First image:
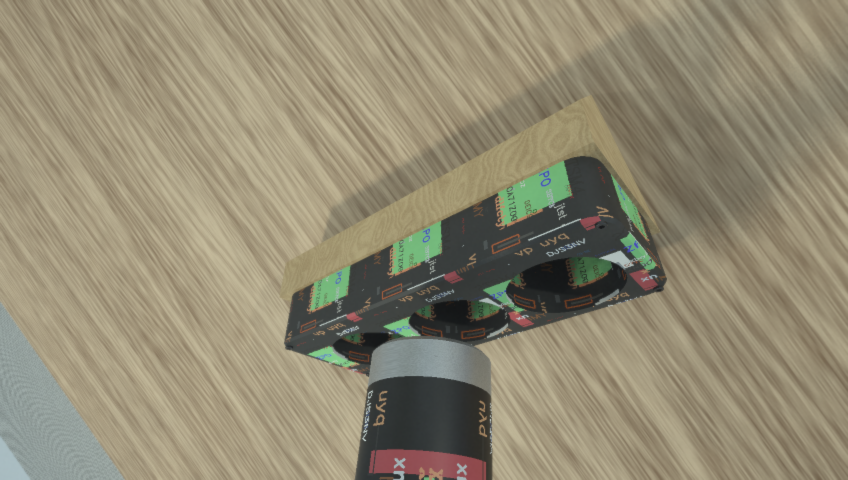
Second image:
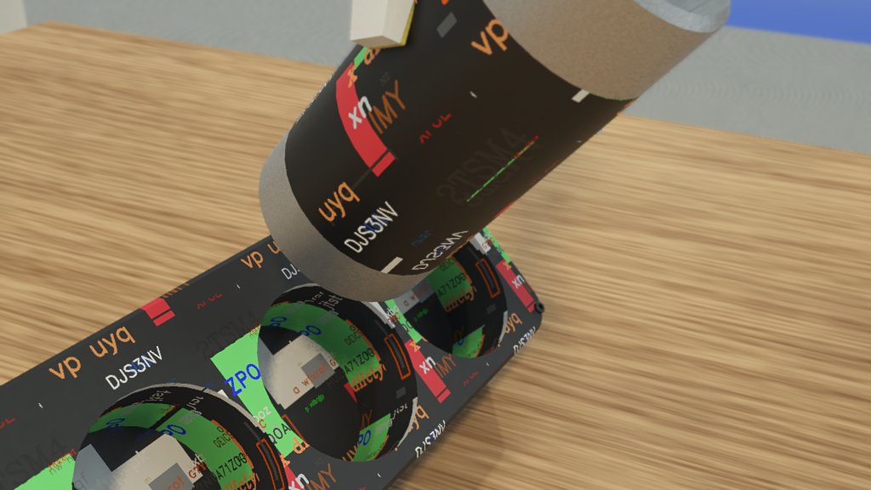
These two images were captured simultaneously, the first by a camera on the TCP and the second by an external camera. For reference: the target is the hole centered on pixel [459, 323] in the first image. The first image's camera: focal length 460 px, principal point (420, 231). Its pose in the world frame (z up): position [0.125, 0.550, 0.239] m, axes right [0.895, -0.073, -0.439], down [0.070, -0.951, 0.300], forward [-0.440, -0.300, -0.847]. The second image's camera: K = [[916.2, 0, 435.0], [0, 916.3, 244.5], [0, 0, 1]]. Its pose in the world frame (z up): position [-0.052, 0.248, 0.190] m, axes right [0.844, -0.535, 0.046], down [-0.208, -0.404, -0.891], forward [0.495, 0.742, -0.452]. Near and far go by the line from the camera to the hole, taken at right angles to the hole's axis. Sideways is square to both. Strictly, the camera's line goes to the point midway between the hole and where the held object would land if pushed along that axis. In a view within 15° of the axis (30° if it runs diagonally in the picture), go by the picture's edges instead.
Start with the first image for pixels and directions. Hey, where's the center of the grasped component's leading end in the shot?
(431, 357)
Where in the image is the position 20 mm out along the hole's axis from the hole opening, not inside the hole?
(461, 361)
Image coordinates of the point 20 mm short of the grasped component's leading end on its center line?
(428, 405)
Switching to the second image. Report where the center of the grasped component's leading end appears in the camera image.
(344, 218)
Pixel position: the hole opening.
(341, 368)
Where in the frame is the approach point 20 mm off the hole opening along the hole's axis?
(384, 338)
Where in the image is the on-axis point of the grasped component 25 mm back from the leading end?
(395, 166)
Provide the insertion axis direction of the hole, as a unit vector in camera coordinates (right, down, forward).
[-0.62, 0.47, 0.63]
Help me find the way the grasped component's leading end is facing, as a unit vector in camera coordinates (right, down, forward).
[-0.56, 0.49, 0.67]
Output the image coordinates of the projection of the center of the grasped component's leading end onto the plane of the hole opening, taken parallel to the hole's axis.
(288, 267)
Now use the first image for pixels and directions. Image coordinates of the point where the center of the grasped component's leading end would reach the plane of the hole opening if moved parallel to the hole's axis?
(430, 298)
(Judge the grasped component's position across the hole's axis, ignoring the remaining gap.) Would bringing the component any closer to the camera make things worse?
Yes
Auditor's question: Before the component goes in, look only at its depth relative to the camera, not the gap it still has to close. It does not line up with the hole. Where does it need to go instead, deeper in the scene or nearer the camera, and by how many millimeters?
Deeper in the scene, 29 mm
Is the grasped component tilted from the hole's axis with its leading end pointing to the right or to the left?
right
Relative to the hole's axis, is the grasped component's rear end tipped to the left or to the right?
left
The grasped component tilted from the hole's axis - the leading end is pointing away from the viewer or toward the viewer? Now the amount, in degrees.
0 degrees
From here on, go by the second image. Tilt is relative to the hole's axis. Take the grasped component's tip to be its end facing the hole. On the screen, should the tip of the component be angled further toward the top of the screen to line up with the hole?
Yes
